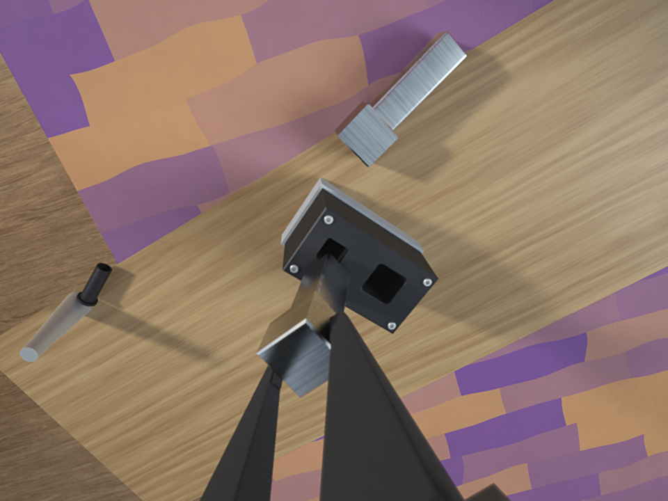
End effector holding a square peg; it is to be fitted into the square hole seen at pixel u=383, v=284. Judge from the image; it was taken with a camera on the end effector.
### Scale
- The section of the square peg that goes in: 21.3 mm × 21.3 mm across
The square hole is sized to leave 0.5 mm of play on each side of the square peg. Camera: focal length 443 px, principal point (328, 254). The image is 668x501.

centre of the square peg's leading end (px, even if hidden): (327, 273)
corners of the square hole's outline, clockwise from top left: (380, 262), (407, 279), (387, 305), (360, 289)
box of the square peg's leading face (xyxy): [305, 252, 350, 293]
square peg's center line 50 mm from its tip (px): (316, 313)
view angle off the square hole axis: 28 degrees
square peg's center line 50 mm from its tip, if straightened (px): (332, 313)
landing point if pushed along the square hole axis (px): (327, 271)
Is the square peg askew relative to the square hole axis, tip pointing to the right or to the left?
right
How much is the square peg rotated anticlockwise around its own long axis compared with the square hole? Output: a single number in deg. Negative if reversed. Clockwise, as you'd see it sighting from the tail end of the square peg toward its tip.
-16
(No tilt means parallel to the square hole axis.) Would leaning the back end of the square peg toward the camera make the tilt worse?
Yes
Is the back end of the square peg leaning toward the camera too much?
Yes
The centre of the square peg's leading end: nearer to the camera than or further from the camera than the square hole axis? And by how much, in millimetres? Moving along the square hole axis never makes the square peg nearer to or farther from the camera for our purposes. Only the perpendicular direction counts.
nearer, 19.4 mm
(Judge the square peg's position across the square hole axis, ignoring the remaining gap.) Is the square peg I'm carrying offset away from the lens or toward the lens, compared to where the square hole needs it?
It's offset toward the lens.
